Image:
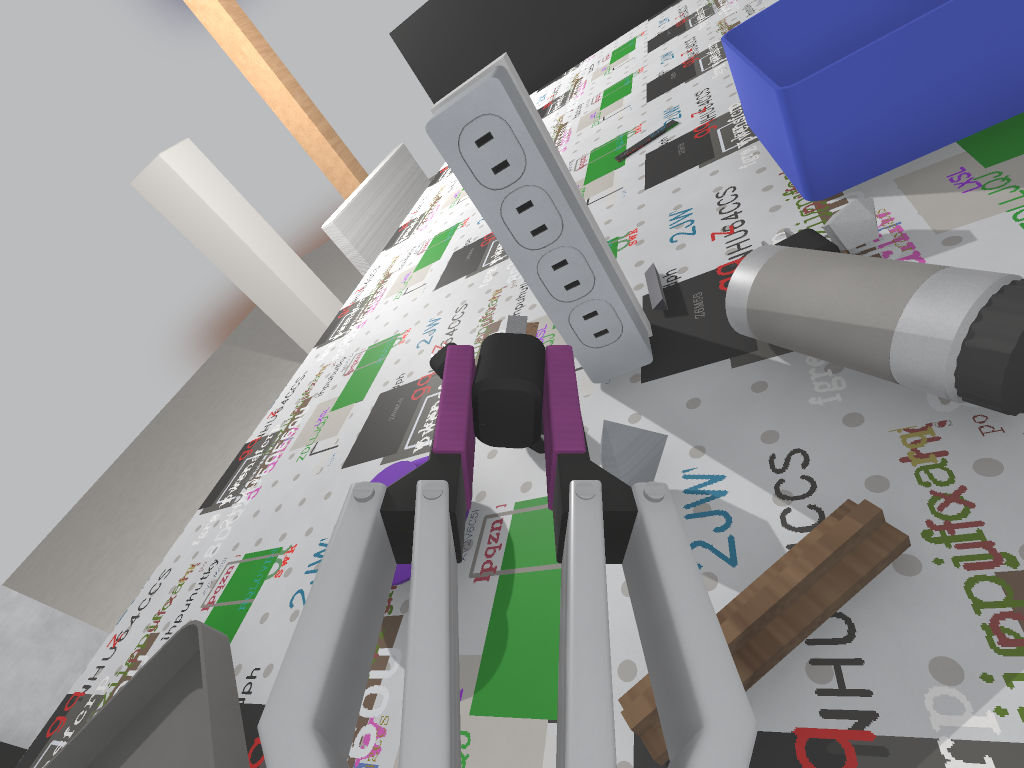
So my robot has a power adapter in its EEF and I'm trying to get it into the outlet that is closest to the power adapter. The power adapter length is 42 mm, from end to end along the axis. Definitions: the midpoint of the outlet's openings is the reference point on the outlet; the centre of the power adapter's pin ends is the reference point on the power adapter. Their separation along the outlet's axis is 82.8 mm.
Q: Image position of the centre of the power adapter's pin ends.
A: (517, 332)
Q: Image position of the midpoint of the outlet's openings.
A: (531, 218)
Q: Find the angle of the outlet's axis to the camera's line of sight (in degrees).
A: 23
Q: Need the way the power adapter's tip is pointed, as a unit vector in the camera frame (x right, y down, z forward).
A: [0.08, -0.65, 0.75]
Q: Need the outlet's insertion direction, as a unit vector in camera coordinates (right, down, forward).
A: [0.08, -0.65, 0.75]
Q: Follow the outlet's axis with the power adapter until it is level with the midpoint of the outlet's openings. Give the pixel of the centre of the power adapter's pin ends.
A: (531, 229)
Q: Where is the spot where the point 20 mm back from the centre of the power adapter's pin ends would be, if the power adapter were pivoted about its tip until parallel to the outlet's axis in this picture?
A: (512, 369)
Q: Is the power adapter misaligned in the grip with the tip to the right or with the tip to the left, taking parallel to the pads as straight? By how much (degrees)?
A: 5 deg right
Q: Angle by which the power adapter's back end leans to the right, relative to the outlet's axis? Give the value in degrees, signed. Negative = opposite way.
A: 0
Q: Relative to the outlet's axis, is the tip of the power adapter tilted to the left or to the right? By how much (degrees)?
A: 0 deg
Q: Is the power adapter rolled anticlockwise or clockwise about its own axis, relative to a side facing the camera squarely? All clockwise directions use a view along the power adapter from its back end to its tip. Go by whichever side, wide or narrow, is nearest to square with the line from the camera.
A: anticlockwise
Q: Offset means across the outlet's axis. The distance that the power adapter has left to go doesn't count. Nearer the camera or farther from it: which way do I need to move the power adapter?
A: Nearer the camera.
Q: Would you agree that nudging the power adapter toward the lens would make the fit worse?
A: No
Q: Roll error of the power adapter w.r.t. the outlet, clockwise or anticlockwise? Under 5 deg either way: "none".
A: clockwise
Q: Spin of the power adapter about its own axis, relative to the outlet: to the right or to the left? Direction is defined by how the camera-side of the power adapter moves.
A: right
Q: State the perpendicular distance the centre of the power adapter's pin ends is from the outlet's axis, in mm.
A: 4.8
